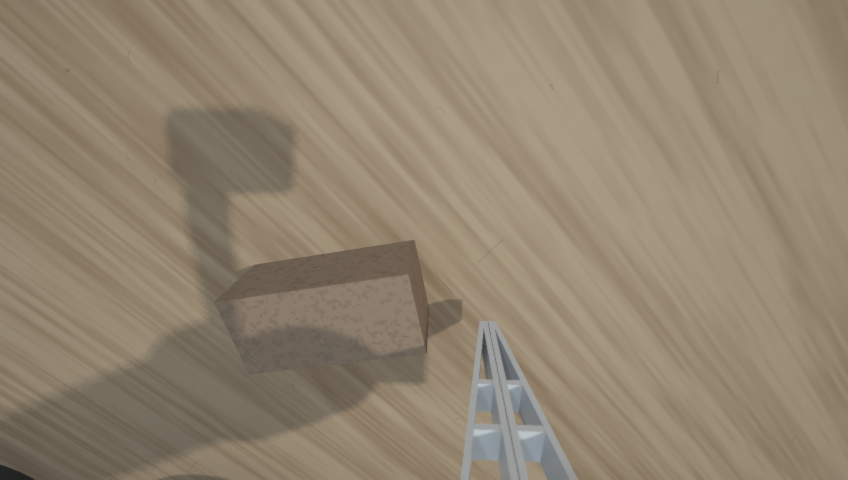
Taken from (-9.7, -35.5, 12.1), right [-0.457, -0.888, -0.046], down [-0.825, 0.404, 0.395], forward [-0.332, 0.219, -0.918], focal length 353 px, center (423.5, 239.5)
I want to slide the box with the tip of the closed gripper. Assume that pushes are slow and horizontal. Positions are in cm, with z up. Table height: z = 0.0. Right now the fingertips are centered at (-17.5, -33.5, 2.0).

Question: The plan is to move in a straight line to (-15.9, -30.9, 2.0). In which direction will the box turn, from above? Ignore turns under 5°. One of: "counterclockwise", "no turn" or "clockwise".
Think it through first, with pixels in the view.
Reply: The push goes from (486, 332) to (399, 324).
In the view, it goes mostly left.
The center of mass is at (333, 305). Projected to the push's height, it's at (328, 316).
The push's line passes through the center of mass.
Pushing left, through the center of mass, slides it with almost no turn.
Answer: no turn
